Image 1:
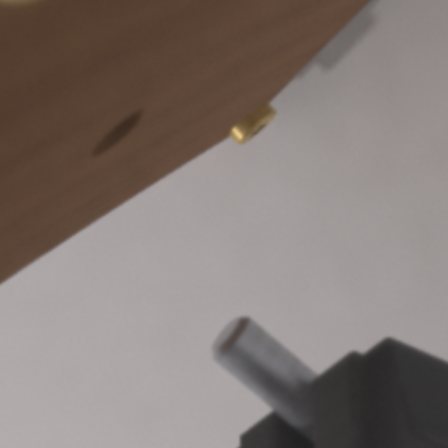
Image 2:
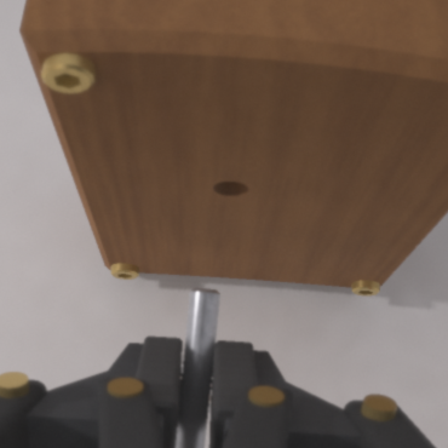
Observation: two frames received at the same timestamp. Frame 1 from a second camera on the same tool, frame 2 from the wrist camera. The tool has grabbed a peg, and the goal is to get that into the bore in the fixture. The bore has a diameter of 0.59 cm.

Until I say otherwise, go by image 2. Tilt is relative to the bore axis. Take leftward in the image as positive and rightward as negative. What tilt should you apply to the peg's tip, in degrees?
2°

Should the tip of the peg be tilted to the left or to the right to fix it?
The tip should be tilted to the left.

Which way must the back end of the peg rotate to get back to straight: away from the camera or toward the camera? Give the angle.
Toward the camera, 15°

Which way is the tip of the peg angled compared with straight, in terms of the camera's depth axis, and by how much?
Toward the camera, 15°

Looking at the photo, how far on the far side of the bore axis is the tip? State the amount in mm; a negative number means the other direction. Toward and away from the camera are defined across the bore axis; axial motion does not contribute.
-3.0

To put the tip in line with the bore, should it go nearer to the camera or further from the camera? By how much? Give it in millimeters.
3.0 mm further

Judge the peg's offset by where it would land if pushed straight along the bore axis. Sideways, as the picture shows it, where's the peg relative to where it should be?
Too far left
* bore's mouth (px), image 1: (118, 133)
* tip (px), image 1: (225, 333)
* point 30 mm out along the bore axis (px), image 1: (355, 402)
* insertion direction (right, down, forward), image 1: [-0.65, -0.74, -0.14]
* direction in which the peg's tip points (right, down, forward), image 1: [-0.72, -0.60, -0.35]
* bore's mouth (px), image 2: (230, 189)
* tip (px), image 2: (205, 288)
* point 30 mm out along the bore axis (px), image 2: (221, 366)
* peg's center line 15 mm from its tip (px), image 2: (196, 385)
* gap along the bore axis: 18.5 mm
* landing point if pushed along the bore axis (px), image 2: (211, 180)
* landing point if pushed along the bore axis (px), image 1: (79, 167)

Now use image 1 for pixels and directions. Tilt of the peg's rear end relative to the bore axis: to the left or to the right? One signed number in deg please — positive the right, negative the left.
+8

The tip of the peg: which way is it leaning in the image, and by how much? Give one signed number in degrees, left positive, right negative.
8°
